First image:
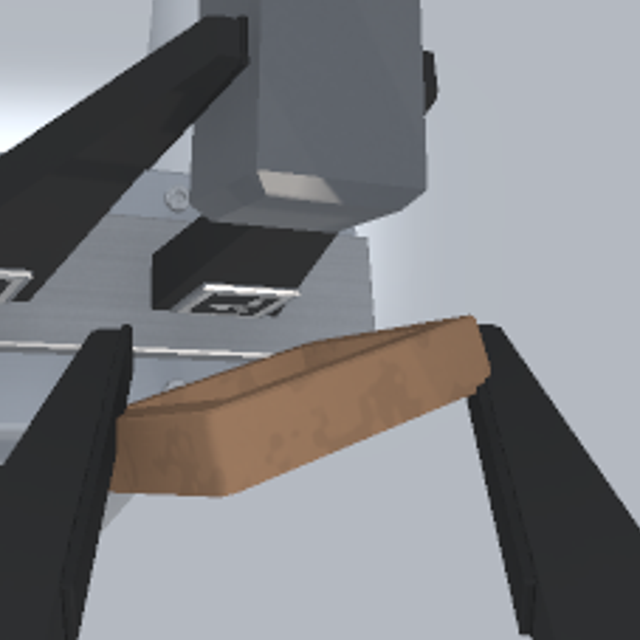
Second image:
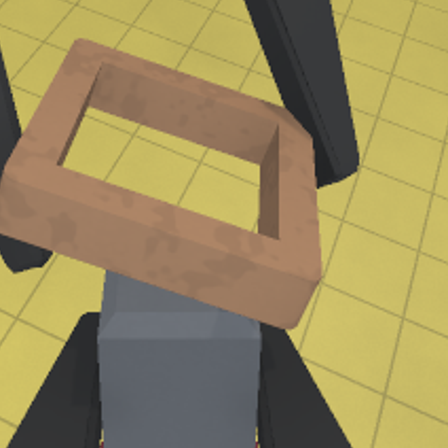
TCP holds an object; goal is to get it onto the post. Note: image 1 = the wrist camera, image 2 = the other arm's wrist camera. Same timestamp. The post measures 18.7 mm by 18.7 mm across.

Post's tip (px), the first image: (303, 216)
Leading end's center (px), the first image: (269, 369)
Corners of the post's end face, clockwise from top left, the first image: (211, 221), (267, 196), (401, 210), (335, 233)
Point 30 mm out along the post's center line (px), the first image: (301, 545)
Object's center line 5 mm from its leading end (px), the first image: (281, 421)
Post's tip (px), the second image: (179, 268)
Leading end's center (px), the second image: (162, 188)
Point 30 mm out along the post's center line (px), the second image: (179, 49)
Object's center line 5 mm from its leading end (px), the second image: (176, 152)
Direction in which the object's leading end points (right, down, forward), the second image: [-0.31, 0.86, 0.40]
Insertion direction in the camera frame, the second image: [0.00, 0.91, 0.41]
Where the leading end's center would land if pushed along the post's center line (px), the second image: (163, 291)
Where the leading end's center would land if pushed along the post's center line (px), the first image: (271, 220)
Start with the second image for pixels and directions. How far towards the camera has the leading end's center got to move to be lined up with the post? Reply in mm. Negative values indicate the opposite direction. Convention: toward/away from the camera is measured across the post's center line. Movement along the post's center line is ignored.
-4.0
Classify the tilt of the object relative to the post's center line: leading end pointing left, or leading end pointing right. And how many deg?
18° left
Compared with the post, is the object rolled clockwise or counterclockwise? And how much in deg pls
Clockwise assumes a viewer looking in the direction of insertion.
7° clockwise
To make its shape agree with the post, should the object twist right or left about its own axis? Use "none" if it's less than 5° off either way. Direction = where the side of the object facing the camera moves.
Right
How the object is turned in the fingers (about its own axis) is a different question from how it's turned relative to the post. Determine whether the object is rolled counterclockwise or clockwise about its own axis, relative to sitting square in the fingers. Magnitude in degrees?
33° clockwise
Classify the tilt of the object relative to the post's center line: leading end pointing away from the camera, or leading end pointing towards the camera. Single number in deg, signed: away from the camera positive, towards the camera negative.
1
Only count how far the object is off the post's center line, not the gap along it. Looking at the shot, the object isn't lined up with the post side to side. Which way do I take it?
Right
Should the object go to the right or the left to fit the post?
It should go to the right.
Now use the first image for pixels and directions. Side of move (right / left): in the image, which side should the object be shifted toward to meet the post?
Right
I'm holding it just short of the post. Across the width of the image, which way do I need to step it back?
To the right.
